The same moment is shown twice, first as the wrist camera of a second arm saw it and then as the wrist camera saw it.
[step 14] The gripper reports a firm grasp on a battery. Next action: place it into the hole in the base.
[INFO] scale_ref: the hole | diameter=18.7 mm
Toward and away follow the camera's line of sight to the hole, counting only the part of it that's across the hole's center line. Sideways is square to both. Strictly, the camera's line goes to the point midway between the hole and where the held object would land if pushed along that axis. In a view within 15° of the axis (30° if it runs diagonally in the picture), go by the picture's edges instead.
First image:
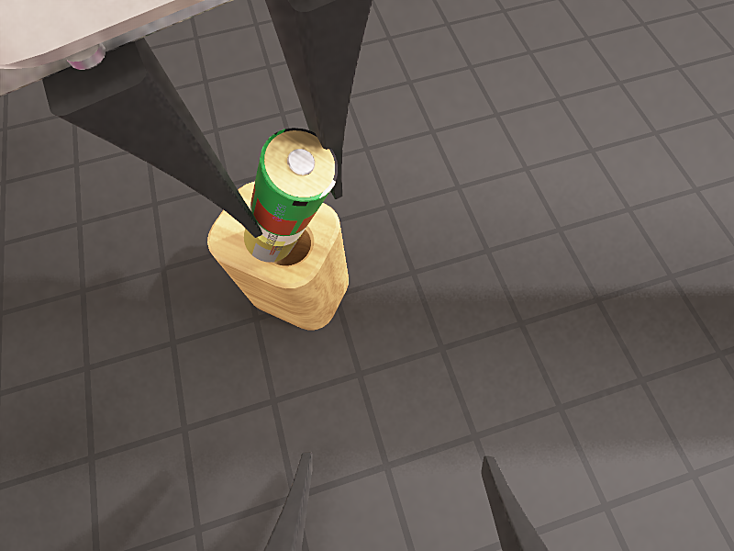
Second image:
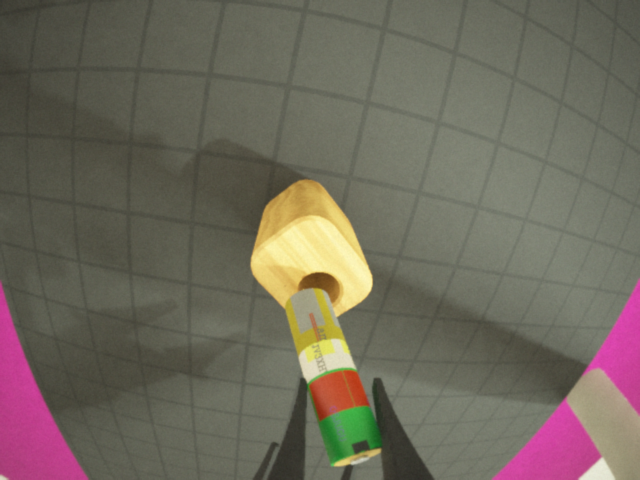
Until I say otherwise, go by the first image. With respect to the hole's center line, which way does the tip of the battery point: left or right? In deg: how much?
13 deg left
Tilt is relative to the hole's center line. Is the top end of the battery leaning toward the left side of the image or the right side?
Right side
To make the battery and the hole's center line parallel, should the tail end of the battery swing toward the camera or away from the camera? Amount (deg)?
19 deg away
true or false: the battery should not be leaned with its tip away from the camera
true
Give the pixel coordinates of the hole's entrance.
x=286, y=242
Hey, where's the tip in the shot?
x=269, y=238
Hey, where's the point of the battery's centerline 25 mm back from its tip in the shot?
x=278, y=217
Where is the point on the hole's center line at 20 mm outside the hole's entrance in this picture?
x=275, y=216
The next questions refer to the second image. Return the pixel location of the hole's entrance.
x=318, y=292
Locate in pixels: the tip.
x=306, y=302
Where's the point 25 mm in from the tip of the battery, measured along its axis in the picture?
x=323, y=354
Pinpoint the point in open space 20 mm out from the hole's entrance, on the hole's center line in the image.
x=322, y=320
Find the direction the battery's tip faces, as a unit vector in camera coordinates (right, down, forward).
[-0.27, -0.67, 0.69]
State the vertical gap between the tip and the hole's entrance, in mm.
8
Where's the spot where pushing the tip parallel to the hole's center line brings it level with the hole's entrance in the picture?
x=306, y=292
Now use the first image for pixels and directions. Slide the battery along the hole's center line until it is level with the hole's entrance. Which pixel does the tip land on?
x=273, y=247
